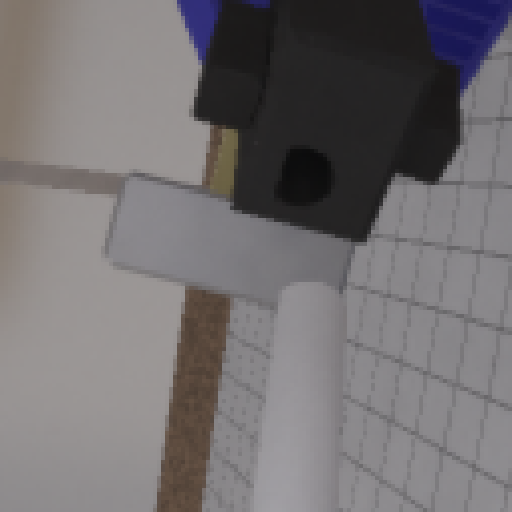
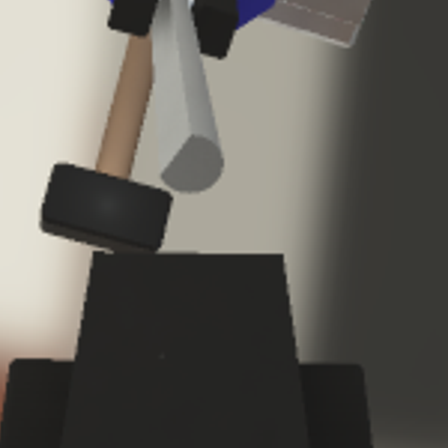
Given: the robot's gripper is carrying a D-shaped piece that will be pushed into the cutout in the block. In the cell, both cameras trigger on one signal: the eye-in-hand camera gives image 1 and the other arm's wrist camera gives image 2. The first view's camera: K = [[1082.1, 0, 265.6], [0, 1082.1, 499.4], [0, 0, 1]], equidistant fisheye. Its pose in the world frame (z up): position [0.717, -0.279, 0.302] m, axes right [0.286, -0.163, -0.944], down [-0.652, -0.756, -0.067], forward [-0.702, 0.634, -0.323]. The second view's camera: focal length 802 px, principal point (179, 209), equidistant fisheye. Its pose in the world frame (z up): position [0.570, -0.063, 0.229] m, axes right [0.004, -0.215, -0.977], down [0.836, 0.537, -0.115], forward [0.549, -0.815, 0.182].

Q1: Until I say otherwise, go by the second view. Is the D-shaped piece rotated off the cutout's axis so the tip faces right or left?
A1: Right
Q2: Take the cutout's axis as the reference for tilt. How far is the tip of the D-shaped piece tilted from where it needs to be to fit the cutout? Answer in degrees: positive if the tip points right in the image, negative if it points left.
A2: +4°
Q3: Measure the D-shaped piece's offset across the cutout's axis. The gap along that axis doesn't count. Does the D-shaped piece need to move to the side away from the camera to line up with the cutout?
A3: Yes
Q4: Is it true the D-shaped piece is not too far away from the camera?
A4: Yes
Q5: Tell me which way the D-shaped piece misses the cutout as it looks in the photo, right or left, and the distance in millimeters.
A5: Right, 2.8 millimeters
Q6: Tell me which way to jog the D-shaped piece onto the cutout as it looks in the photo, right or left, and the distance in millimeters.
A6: Left, 2.8 millimeters
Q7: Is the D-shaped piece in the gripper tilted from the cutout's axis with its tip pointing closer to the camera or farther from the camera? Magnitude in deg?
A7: Closer, 2°
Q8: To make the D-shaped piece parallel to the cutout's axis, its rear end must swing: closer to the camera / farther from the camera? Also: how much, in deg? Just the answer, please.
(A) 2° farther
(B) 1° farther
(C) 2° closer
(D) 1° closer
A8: C
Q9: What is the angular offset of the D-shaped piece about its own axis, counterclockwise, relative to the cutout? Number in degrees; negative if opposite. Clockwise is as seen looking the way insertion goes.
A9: 34
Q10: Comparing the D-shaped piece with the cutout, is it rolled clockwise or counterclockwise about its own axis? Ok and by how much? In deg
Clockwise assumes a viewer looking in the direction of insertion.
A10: Counterclockwise, 34°
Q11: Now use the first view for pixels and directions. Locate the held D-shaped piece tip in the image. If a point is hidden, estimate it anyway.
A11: (309, 312)
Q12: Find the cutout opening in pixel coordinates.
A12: (300, 177)
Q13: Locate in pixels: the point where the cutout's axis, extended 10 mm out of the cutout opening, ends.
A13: (300, 211)
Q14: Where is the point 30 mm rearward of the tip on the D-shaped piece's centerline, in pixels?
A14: (296, 456)
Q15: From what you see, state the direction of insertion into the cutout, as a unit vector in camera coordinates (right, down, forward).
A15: [0.03, -0.73, 0.69]
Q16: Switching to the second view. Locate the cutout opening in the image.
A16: (166, 306)
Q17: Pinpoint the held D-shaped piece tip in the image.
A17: (190, 164)
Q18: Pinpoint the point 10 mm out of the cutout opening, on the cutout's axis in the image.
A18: (168, 259)
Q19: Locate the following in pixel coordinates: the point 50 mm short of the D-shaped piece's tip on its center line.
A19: (175, 51)
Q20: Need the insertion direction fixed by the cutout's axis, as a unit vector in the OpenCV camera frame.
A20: [-0.02, 0.55, -0.84]
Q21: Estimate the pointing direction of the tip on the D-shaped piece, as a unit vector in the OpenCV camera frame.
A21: [0.05, 0.52, -0.85]
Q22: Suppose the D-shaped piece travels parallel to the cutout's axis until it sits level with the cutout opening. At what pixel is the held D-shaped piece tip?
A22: (189, 276)
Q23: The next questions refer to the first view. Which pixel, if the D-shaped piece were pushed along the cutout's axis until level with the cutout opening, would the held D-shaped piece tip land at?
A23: (309, 208)
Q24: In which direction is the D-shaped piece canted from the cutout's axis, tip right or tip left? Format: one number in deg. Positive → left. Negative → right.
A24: -3
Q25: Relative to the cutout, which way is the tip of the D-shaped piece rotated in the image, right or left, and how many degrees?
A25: Right, 3 degrees
